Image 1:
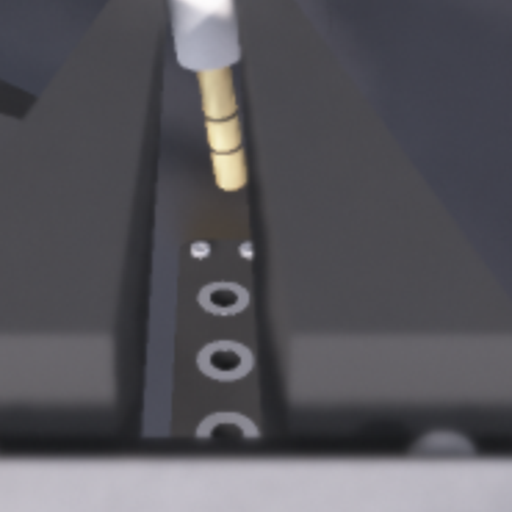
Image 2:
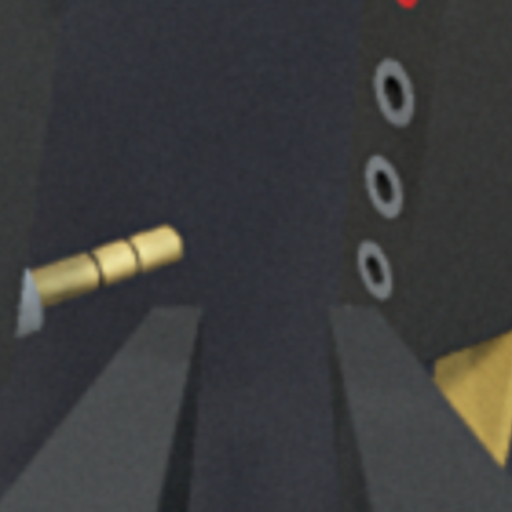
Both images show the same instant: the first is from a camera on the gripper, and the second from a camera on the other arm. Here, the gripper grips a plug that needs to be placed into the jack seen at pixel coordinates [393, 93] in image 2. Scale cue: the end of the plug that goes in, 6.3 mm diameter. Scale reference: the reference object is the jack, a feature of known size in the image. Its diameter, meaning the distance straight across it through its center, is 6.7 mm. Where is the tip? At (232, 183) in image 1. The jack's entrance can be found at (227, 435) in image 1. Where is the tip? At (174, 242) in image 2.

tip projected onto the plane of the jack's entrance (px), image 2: (381, 180)
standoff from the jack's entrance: 43.7 mm
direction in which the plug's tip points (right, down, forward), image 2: [0.80, -0.30, 0.53]
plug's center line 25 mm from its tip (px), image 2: (50, 284)
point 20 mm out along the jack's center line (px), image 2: (298, 118)
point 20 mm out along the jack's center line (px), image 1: (228, 350)
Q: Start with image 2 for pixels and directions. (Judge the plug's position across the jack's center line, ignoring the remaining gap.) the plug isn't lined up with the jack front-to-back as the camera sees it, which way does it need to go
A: forward, toward the camera
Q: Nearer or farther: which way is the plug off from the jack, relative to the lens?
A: Farther
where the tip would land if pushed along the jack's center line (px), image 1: (230, 362)
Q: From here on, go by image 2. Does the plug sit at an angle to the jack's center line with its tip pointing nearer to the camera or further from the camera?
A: further
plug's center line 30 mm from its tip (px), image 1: (211, 53)
